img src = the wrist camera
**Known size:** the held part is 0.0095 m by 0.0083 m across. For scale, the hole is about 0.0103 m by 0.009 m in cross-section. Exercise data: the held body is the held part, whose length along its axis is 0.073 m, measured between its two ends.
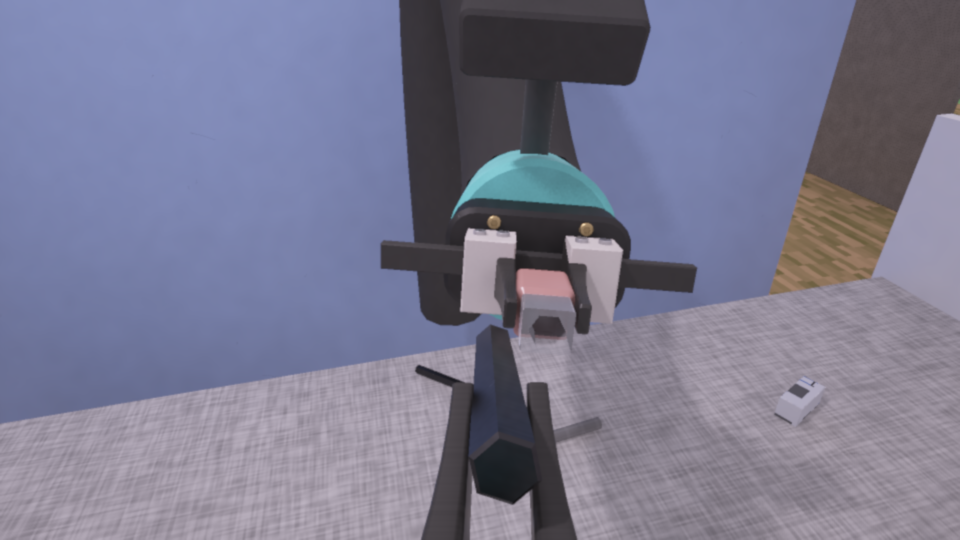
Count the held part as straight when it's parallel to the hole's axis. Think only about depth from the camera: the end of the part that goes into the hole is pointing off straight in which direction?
Away from the camera
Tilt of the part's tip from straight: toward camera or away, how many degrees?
Away, 10.9°
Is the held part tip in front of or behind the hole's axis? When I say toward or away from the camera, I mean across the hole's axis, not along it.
In front
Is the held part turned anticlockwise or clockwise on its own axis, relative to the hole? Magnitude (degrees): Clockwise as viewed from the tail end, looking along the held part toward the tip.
Clockwise, 14.5°
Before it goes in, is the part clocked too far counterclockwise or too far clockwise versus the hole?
clockwise
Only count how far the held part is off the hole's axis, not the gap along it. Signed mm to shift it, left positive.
-14.2 mm
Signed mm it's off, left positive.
14.2 mm
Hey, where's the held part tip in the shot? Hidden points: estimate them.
(493, 341)
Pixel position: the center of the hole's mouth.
(547, 332)
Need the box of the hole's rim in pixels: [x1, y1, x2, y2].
[529, 315, 565, 347]
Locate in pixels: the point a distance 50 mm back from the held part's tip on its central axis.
(499, 406)
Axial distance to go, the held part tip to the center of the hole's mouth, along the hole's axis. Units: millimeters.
7.0 mm
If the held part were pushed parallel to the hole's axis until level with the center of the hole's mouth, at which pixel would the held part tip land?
(494, 331)
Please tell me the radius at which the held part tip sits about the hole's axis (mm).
14.2 mm
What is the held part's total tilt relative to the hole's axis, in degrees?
11.4°
